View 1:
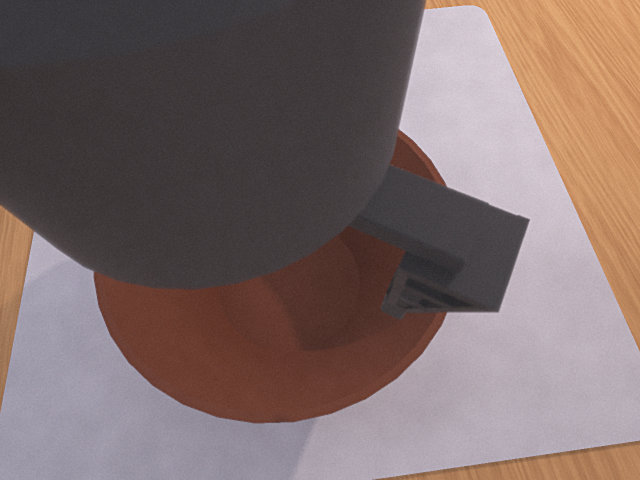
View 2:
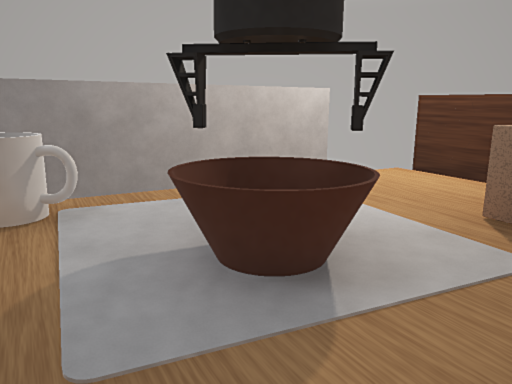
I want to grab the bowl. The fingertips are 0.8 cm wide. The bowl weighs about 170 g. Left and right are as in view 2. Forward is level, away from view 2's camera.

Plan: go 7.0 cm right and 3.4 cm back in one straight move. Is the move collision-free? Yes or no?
Yes
